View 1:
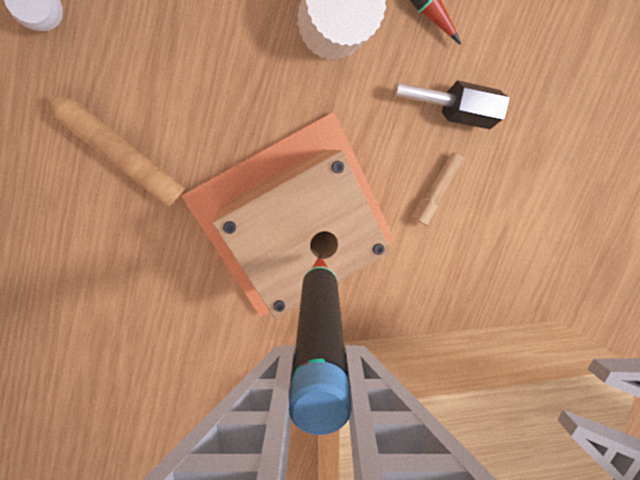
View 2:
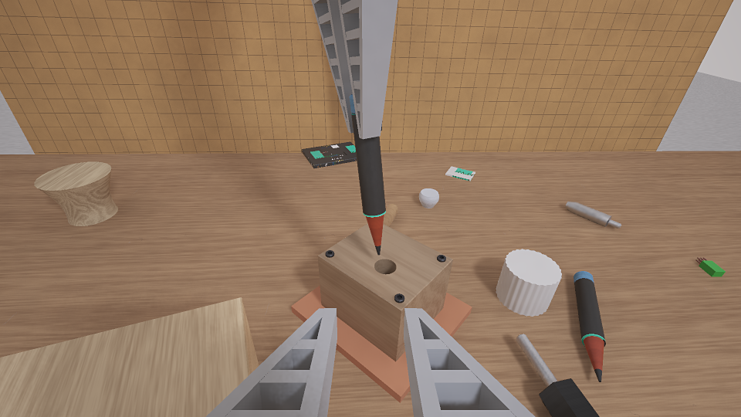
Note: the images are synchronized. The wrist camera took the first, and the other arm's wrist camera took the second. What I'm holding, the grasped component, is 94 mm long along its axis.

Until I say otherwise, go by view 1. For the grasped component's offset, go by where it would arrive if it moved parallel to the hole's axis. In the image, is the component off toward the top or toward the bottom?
Bottom
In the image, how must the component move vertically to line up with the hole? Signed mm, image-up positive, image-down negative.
+3 mm
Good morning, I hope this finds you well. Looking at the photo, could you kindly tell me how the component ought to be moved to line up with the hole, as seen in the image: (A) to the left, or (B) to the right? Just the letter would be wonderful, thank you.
B
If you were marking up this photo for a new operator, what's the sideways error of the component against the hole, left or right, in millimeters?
Left, 3 mm
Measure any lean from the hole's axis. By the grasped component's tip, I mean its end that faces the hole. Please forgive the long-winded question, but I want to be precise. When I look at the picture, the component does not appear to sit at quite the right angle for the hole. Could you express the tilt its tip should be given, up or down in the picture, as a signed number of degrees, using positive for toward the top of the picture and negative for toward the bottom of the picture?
-3°
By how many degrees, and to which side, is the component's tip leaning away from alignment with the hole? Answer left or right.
11 degrees, right
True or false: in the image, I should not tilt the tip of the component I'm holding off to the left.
False
